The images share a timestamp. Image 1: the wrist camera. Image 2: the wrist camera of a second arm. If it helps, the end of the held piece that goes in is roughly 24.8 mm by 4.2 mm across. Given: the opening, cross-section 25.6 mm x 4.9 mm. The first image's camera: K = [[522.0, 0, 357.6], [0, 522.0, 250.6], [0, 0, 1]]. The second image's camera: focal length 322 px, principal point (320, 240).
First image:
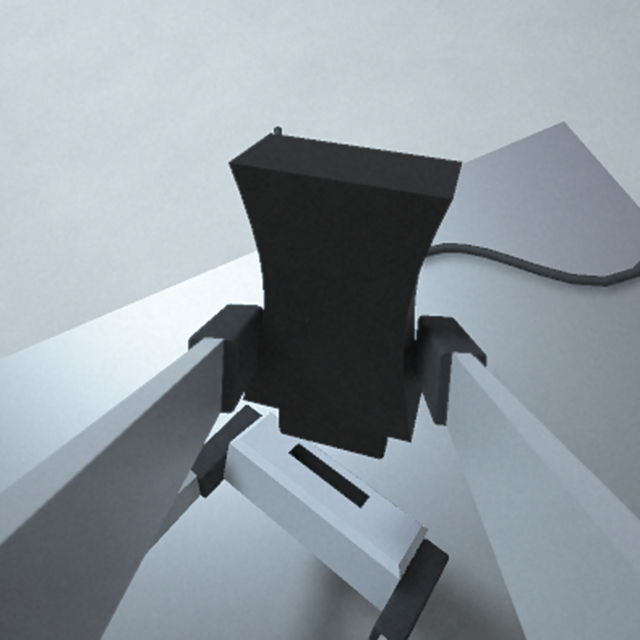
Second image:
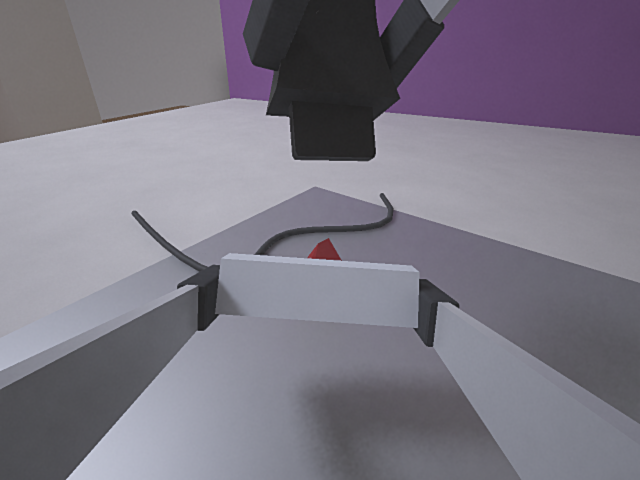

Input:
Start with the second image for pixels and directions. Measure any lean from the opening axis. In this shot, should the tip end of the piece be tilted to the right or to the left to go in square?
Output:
It should be tilted to the left.
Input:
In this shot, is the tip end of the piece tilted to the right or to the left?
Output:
It's tilted to the right.
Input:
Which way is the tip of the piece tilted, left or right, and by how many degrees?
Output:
Right, 8 degrees
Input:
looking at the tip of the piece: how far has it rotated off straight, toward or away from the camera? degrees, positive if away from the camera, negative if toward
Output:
+6°
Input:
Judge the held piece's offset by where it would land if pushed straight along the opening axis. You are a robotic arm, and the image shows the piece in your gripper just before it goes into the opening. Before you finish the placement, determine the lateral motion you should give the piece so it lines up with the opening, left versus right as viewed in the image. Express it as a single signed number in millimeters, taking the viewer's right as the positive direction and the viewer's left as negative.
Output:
-3.5 mm
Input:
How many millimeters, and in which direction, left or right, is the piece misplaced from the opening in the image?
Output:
3.5 mm, right
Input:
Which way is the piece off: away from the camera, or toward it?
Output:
toward
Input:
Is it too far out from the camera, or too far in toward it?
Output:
Too far in toward the camera, 13.6 mm.
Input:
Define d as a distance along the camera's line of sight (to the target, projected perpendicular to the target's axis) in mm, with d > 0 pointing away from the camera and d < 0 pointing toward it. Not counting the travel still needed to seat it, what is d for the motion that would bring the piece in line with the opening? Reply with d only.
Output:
13.6
